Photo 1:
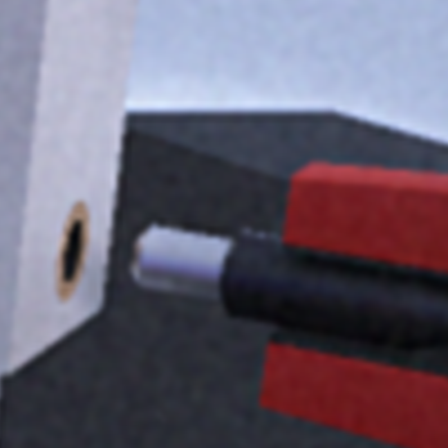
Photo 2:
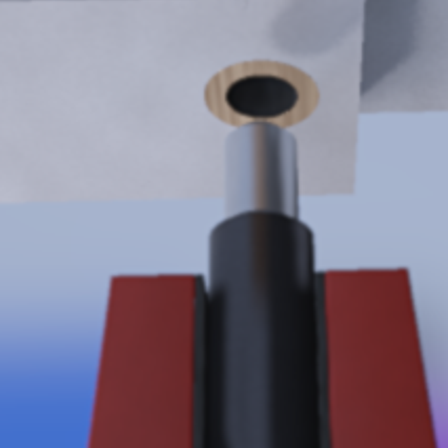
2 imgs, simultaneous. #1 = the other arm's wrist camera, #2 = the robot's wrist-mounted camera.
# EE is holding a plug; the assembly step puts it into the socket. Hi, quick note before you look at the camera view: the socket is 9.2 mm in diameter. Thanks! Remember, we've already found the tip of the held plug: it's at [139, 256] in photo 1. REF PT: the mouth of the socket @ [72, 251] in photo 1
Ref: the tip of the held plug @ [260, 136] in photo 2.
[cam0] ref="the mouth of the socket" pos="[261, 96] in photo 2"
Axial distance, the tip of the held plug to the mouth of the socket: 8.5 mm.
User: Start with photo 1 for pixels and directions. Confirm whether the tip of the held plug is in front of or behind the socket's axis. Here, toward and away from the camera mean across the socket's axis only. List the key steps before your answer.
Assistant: Photo 1: tip at [139, 256], socket at [72, 251]
Photo 2: tip at [260, 136], socket at [261, 96]
Let g be the gap along the axis, d the offset away from photo 1's camera, and s the offset downward in photo 1
s ≈ -1.0 mm
In photo 1 it looks 9.3 mm out along the axis: 0.96 g + 0.28 d = 9.3
In photo 2 it looks 4.5 mm out along the axis: 0.8 g - 0.58 d + 0.12 s = 4.5
Solving: g = 8.6 mm, d = 3.8 mm
Answer: Behind
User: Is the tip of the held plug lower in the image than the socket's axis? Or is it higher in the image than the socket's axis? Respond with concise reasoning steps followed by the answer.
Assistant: Tip at [139, 256], socket at [72, 251]
Gap along the axis ≈ 8.5 mm
Pushed straight in, it lands at [81, 245]
Its miss has a component of 7.1 px toward the top of the picture
Scale that way ≈ 7.17 px/mm
Offset = 7.1 / 7.17 = 1.0 mm
Answer: Higher
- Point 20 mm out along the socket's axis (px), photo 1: [211, 276]
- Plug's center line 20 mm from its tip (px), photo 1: [278, 281]
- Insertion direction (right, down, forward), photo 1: [-0.95, -0.19, 0.26]
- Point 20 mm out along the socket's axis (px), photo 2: [263, 237]
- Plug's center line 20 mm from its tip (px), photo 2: [262, 286]
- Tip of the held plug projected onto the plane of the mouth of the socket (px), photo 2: [259, 77]
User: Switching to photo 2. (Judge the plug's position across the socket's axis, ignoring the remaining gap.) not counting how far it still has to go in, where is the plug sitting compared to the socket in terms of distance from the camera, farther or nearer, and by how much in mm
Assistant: nearer, 4.0 mm
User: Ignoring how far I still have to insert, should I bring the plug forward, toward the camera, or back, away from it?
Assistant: I should bring it back.
